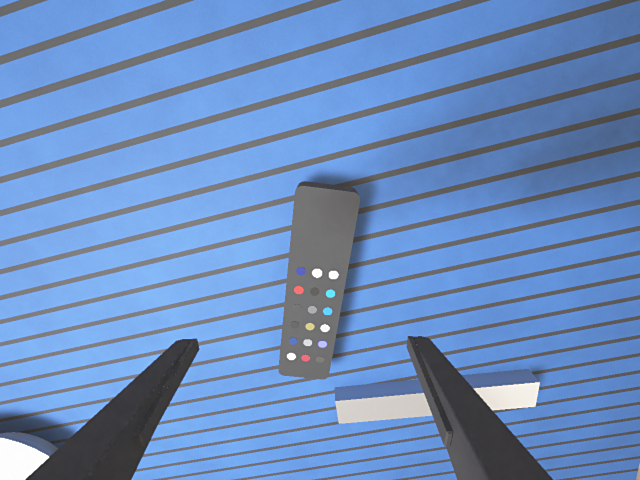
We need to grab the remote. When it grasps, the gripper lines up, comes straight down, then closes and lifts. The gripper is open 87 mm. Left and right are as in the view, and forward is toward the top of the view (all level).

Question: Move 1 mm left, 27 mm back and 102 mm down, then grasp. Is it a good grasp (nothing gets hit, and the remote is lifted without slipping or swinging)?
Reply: Yes.

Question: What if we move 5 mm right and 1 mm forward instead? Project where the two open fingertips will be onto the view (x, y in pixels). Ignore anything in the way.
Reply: (211, 342) and (420, 339)

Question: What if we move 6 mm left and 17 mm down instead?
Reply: (199, 318) and (383, 316)
